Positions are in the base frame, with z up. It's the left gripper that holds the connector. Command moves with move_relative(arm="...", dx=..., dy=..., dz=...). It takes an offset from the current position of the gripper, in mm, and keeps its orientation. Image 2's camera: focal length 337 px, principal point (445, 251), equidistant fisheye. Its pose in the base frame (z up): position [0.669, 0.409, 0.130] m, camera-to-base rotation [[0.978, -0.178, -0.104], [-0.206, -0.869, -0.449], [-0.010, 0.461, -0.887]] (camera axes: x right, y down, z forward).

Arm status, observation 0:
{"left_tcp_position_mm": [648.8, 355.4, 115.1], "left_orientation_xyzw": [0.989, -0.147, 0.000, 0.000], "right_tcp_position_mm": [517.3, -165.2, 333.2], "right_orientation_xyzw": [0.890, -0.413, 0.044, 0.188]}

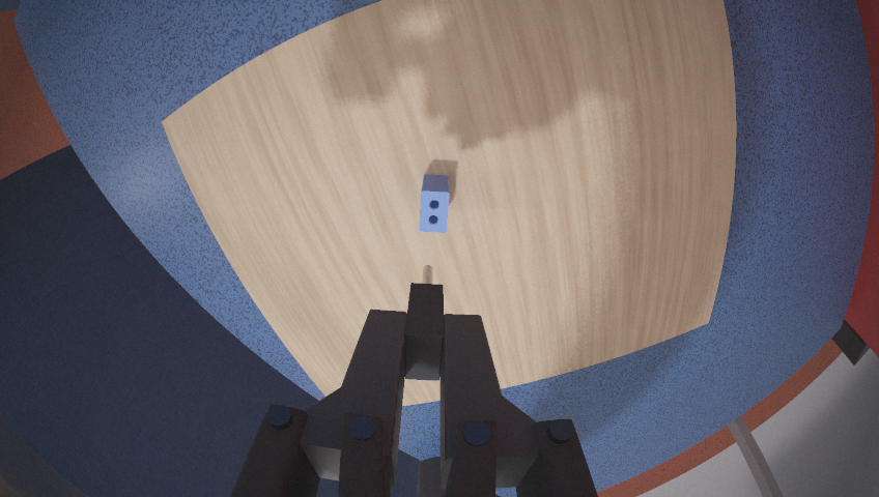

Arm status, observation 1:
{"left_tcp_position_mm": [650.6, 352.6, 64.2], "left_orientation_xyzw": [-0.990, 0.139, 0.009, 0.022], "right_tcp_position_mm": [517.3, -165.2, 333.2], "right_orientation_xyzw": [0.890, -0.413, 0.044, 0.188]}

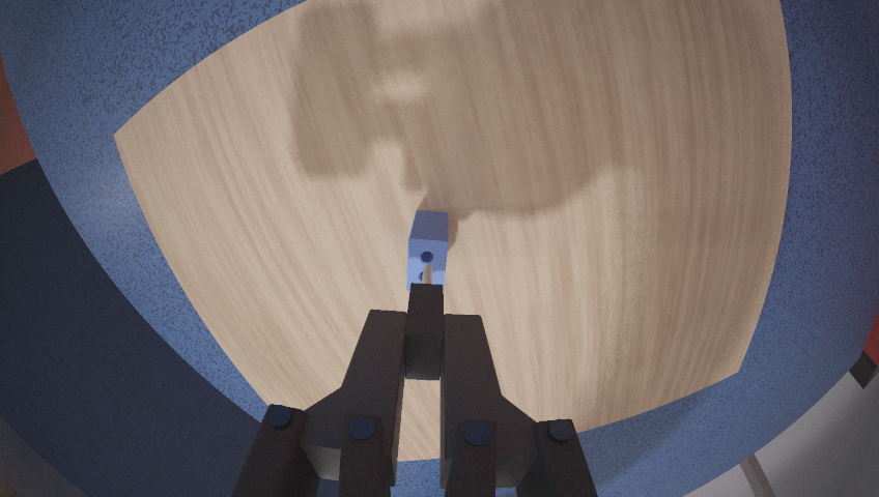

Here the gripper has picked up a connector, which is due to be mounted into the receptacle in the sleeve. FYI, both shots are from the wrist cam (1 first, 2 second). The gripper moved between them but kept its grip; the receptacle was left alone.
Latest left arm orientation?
[-0.990, 0.139, 0.009, 0.022]
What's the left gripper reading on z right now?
64.2 mm
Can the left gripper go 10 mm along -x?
move_relative(arm="left", dx=-10.0, dy=0.0, dz=0.0)
